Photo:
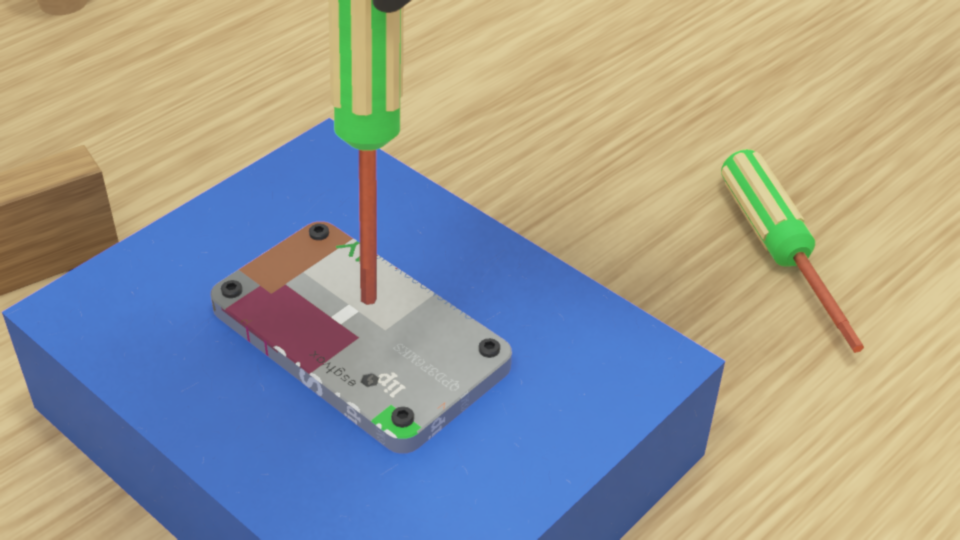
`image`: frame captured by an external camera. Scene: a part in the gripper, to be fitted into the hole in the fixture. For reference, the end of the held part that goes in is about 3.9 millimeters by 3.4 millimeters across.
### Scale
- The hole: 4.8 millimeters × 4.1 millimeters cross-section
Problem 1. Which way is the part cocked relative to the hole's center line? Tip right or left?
left

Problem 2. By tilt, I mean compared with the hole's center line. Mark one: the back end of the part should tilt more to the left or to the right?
left

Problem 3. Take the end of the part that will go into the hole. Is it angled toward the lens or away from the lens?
Toward the lens

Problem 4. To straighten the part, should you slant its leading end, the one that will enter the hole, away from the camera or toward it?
away

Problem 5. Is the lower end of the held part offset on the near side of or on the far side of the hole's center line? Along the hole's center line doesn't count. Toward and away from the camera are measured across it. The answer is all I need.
far side

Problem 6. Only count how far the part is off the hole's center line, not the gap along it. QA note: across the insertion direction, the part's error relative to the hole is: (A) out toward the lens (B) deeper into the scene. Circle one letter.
B

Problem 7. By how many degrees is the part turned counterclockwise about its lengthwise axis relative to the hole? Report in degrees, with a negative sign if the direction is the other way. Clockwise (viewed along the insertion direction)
0.0

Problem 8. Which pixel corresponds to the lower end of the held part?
[368, 301]

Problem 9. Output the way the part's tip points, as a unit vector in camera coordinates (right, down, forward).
[-0.04, 0.85, 0.53]

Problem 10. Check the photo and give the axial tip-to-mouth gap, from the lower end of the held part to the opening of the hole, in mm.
26.4 mm

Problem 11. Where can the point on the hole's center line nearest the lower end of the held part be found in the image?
[365, 303]

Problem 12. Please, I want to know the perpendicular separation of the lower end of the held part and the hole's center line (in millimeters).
1.2 mm
